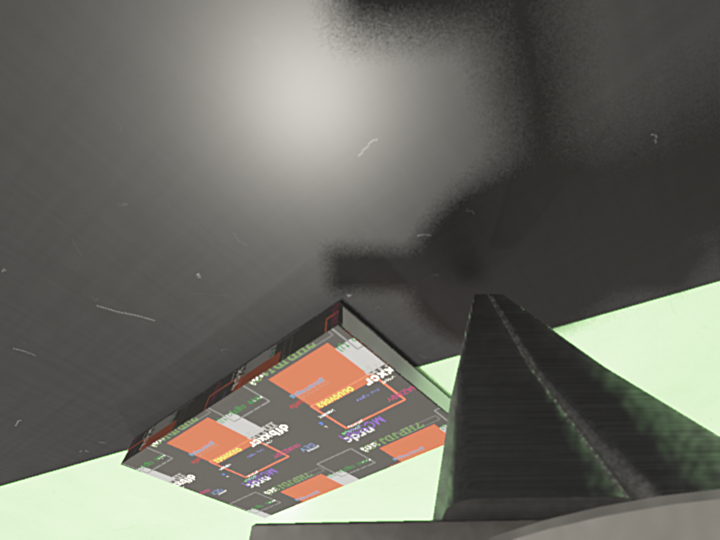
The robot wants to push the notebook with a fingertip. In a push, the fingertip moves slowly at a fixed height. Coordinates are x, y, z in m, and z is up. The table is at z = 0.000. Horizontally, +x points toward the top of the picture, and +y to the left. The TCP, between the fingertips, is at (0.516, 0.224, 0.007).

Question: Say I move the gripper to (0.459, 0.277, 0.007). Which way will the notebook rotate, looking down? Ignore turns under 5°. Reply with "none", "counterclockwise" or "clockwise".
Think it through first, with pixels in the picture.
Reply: The push goes from (485, 301) to (326, 410).
In the picture, it goes mostly left.
The center of mass is at (292, 437).
The push's line passes through the center of mass.
Pushing left, through the center of mass, slides it with almost no turn.
Answer: none
